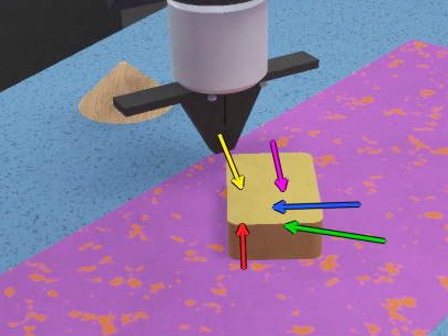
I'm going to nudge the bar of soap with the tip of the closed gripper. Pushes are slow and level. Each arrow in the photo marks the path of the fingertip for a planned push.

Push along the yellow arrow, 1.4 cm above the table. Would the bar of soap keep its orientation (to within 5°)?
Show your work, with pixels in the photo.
The push goes from (219, 135) to (240, 187).
In the photo, it goes mostly down.
The center of mass is at (272, 203).
The push's line passes left of the center of mass.
Pushing down, left of the center of mass, turns it counterclockwise.
Answer: No
